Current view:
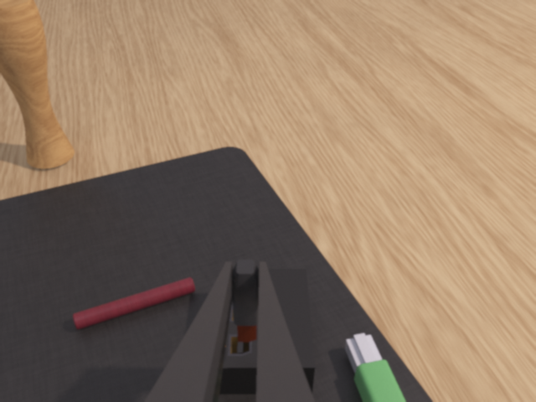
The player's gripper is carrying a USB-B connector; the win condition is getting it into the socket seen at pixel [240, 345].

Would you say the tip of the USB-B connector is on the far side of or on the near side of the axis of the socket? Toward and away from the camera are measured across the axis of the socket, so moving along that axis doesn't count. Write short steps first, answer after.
Tip at (247, 334), socket at (240, 345)
Gap along the axis ≈ 14.7 mm
Pushed straight in, it lands at (248, 356)
Its miss has a component of 11.3 px to the near side
Scale that way ≈ 2.04 px/mm
Offset = 11.3 / 2.04 = 5.5 mm
=> near side

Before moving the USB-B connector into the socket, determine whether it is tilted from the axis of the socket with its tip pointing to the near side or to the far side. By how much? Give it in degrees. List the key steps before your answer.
If it were straight, the USB-B connector would be seen about 37° from end-on
It's seen about 37° from end-on
Its back end leans 37 - 37 = 0°
=> 0°

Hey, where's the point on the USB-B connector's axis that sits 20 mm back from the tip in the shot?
(246, 300)

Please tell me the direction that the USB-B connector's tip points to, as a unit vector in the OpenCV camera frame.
[-0.01, 0.78, 0.63]
